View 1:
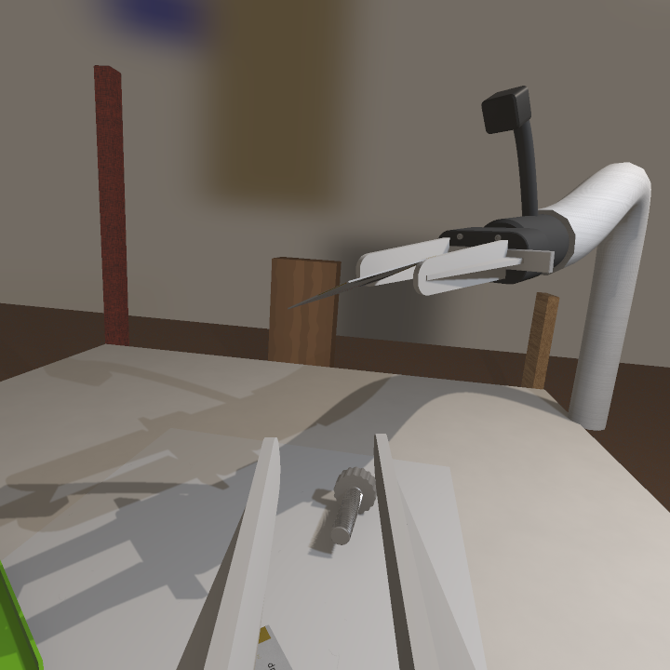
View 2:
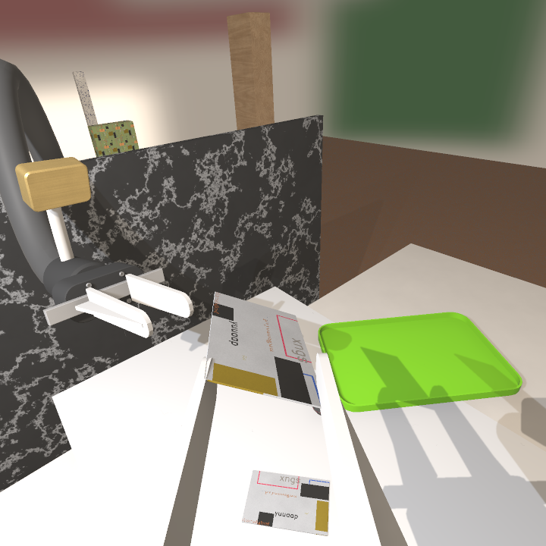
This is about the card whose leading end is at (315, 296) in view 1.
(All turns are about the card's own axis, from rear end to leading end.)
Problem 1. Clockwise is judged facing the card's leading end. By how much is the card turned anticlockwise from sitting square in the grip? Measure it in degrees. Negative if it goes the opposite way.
23
